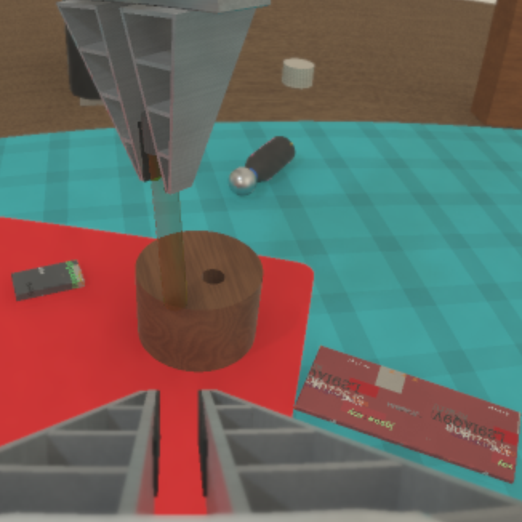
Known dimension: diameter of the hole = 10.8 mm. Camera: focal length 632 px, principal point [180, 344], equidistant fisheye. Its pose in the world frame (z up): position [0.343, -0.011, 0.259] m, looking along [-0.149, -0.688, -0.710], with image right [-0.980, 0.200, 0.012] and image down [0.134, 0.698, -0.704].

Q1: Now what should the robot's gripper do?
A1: Swing the held item's top 5.0° to the right and 5.8° nearer to the camera, pivoting on its lower end. Move the held item 15.8 mm to the right and 20.7 mm further from the camera. Then guide it straight in.

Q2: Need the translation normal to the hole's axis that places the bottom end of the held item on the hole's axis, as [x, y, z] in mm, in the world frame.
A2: [-20.3, -16.4, 0.0]

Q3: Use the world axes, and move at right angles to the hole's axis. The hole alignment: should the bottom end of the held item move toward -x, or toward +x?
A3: -x

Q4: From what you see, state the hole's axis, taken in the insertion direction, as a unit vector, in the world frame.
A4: [0.00, 0.00, -1.00]

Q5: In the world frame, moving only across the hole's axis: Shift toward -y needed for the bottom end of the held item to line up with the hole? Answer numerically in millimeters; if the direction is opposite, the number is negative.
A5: 16.4

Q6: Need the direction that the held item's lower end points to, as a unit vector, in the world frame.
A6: [-0.06, 0.12, -0.99]
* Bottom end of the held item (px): [175, 304]
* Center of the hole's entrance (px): [213, 276]
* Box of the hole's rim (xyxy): [201, 269, 225, 284]
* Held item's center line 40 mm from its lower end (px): [168, 221]
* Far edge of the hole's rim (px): [213, 269]
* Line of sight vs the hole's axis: 51.0°
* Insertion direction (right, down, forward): [-0.01, 0.70, 0.71]
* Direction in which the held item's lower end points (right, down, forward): [0.07, 0.77, 0.63]

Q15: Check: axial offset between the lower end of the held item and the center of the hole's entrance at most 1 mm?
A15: Yes
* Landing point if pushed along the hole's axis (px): [175, 305]
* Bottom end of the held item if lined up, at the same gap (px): [213, 275]
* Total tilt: 7.6°
